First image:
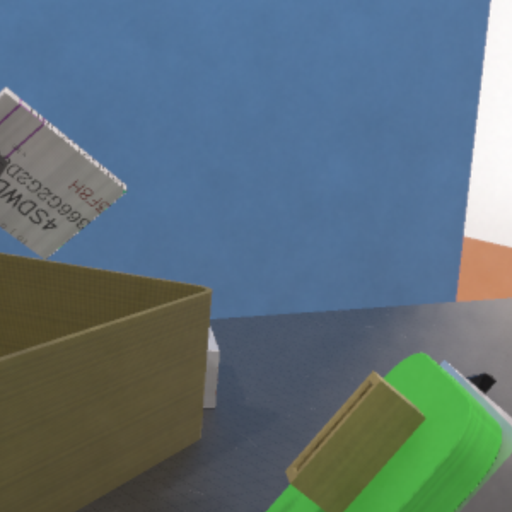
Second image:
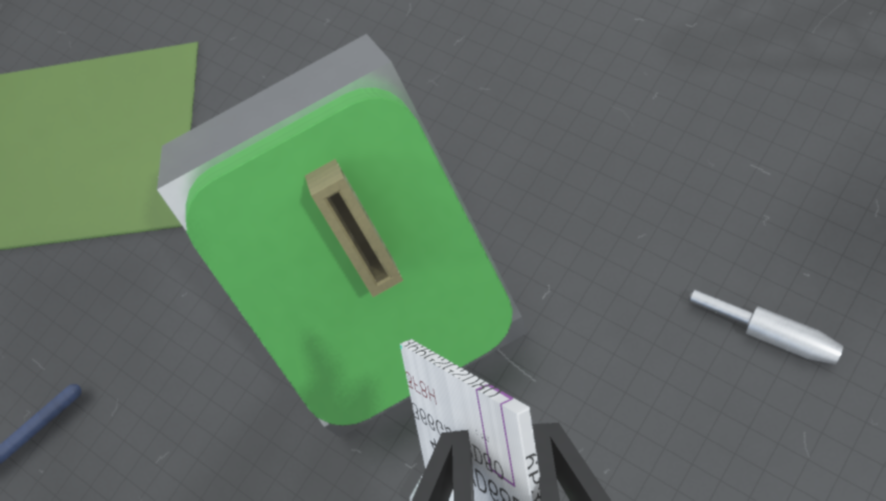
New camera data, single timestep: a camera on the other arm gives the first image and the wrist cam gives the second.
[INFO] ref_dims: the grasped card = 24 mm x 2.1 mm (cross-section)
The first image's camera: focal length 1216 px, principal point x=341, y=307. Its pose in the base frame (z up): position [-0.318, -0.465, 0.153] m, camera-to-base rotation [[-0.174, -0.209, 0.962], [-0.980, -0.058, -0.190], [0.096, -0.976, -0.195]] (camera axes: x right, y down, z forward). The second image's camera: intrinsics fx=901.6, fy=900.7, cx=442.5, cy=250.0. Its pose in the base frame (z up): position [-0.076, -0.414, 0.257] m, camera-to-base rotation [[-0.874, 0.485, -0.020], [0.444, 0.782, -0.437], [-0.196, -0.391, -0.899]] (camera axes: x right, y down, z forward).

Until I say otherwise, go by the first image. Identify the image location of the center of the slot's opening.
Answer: x=332, y=426

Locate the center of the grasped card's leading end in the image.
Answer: x=86, y=223

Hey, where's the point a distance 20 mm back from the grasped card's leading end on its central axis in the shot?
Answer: x=11, y=165

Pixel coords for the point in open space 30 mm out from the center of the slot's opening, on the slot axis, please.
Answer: x=229, y=343

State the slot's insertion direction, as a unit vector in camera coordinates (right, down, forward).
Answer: [0.73, 0.62, 0.27]

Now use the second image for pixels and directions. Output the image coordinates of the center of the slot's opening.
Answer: x=358, y=239

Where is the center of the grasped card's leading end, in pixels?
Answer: x=418, y=407

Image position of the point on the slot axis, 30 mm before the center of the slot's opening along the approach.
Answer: x=382, y=297

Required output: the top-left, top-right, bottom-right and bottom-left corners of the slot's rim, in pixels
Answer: x=326, y=199, x=339, y=192, x=389, y=277, x=377, y=283

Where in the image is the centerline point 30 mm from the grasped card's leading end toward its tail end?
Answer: x=527, y=482

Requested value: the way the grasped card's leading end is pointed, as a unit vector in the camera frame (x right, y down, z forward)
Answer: [-0.51, -0.20, 0.83]

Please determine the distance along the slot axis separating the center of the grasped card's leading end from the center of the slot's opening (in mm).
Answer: 69.3 mm

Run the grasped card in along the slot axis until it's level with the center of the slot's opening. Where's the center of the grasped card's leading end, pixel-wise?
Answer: x=353, y=241

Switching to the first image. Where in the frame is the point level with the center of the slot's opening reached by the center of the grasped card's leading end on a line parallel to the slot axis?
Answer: x=331, y=423

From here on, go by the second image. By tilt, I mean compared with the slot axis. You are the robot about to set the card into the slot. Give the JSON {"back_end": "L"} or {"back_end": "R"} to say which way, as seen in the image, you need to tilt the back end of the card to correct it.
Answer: {"back_end": "L"}

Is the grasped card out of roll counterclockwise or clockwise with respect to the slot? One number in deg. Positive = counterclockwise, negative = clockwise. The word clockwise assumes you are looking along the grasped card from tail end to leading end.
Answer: -19

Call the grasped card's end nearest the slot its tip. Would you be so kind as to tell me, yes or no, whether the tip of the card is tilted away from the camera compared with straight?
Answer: Yes

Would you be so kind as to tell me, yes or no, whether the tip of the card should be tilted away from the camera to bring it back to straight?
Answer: No
